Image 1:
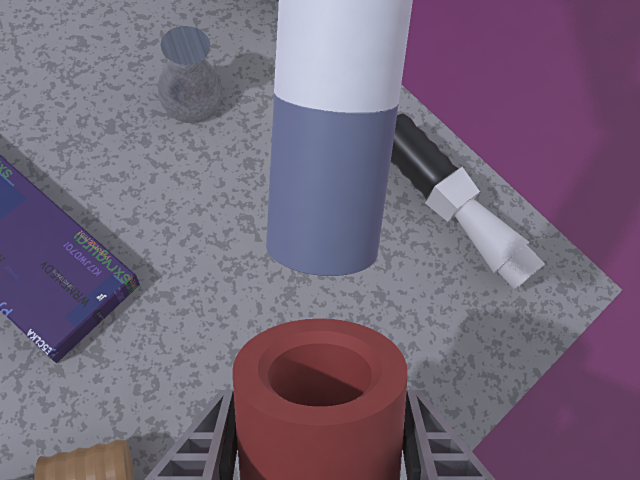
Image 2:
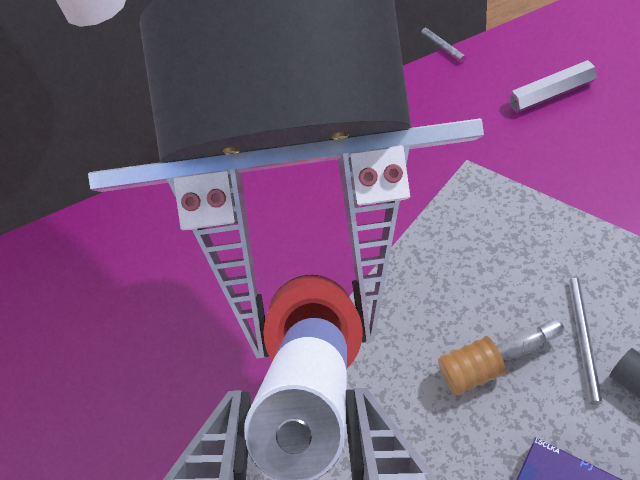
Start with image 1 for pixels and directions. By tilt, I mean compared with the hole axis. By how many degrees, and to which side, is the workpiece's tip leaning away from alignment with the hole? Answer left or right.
5 degrees, left
